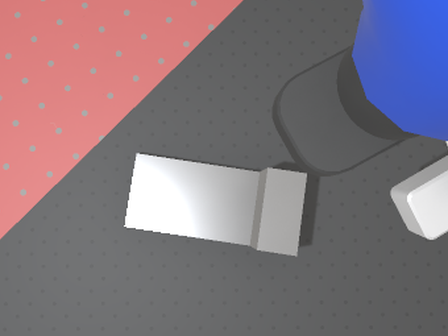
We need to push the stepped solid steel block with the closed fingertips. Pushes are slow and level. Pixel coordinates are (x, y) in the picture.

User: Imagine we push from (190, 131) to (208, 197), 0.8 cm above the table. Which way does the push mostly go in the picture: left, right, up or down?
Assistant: down

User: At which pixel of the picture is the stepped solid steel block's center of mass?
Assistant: (237, 205)

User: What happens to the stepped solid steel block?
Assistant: It slides, and turns counterclockwise by about 30° (seen from above).
